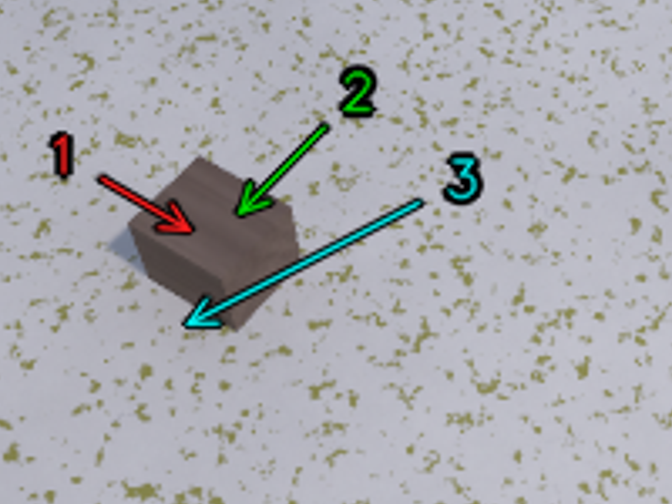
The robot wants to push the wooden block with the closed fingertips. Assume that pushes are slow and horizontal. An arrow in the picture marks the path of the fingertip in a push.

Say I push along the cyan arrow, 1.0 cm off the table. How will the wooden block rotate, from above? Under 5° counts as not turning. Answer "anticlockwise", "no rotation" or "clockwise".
clockwise
